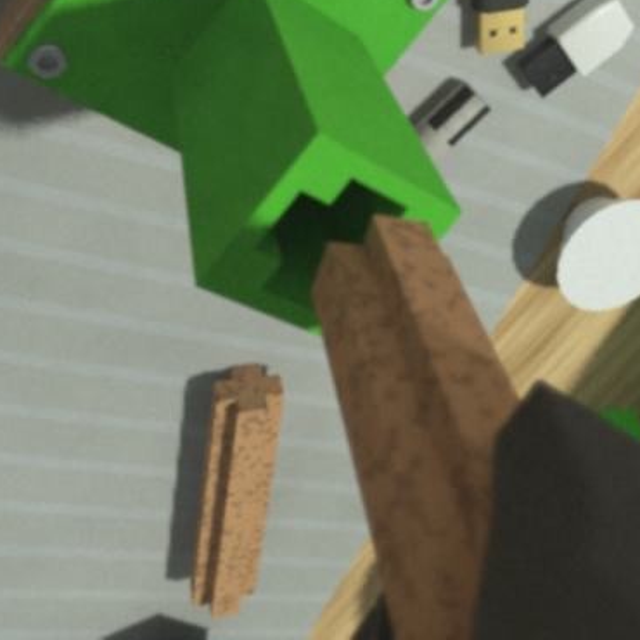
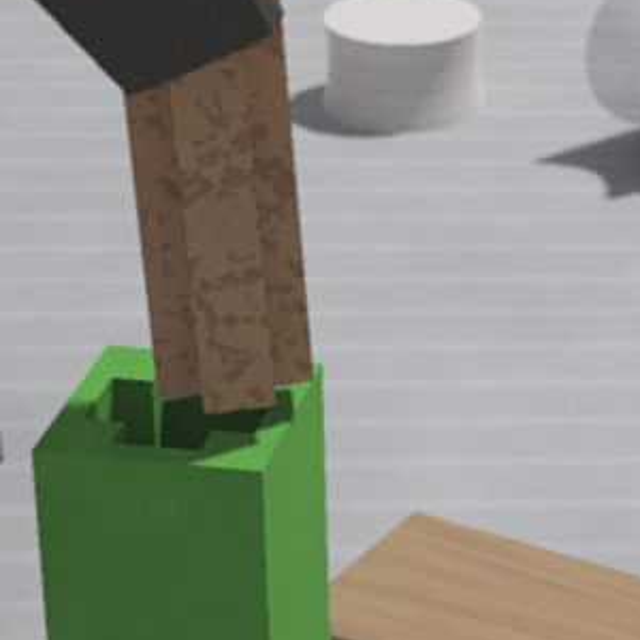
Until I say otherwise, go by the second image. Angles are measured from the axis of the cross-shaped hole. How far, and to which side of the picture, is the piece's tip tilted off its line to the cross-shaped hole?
3° to the right
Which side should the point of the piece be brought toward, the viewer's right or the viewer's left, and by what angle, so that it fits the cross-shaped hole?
The viewer's left, 3°
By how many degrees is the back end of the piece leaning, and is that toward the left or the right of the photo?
3°, toward the left.
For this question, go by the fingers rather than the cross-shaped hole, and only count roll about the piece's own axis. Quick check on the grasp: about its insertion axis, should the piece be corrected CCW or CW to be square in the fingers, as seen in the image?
CW
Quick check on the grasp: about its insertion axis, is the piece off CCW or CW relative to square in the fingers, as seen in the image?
CCW
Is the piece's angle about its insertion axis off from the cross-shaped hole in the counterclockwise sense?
Yes.
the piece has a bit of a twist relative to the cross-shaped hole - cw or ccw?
ccw
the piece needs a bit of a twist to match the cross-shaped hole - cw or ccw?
cw
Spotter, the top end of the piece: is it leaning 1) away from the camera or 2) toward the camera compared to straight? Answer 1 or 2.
1
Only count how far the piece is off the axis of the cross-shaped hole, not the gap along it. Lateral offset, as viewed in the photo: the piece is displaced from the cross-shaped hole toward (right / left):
Right
